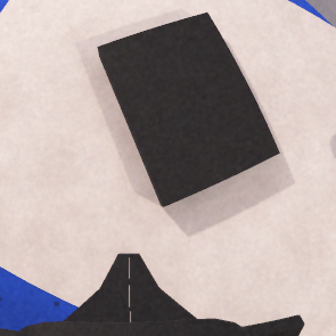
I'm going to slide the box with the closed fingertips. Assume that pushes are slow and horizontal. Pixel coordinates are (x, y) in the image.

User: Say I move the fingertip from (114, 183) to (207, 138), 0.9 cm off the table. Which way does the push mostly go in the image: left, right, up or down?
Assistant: right

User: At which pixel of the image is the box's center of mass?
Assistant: (188, 101)

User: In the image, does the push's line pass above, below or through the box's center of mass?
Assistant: Below it

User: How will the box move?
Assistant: It slides, and turns counterclockwise by about 30° (seen from above).
